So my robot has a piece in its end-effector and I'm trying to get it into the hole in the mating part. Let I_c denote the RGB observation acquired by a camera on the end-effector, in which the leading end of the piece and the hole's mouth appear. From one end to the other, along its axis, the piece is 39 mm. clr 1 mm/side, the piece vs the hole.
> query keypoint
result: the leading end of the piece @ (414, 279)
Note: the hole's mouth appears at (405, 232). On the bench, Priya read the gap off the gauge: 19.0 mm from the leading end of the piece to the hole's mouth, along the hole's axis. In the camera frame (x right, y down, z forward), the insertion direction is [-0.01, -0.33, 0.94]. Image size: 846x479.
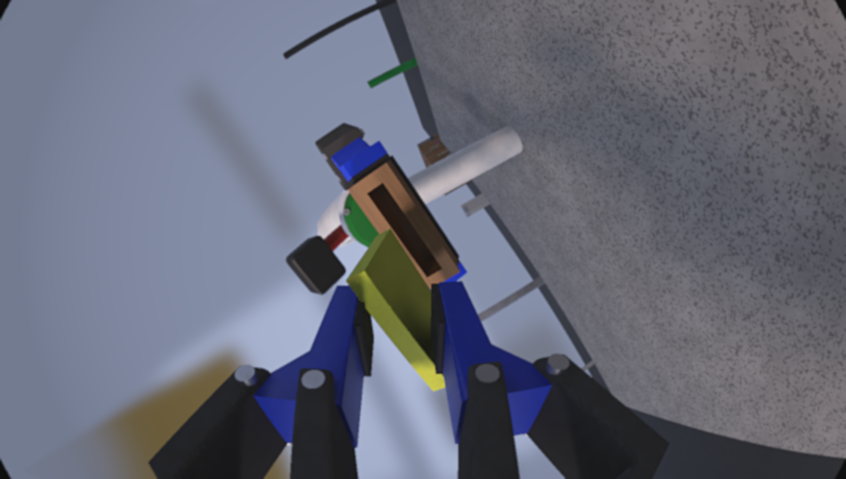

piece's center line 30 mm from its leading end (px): (406, 322)
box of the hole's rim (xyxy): [366, 182, 442, 277]
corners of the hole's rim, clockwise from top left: (366, 193), (382, 182), (442, 268), (427, 277)
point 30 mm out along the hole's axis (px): (402, 259)
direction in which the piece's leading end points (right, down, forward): [0.06, -0.31, 0.95]
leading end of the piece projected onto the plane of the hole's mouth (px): (415, 260)
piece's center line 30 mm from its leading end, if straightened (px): (413, 324)

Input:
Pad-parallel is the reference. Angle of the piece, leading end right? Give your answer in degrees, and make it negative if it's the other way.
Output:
+7.7

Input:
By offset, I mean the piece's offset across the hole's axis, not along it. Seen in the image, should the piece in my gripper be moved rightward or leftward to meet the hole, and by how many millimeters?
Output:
Leftward, 5 mm

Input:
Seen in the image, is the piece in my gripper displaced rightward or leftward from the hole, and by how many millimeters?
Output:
Rightward, 5 mm

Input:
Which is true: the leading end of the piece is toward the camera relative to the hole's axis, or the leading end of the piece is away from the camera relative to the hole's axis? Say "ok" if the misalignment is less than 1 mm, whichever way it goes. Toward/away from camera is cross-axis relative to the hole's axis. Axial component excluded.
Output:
away

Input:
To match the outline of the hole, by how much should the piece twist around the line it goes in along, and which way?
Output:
Anticlockwise, 1.9°.

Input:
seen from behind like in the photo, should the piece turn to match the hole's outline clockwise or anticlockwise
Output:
anticlockwise

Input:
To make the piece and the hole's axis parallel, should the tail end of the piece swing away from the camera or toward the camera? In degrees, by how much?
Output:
away, 0.8°

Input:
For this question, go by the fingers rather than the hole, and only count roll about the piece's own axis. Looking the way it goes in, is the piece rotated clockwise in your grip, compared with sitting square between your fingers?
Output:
No

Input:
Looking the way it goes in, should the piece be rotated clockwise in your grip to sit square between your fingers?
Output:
Yes
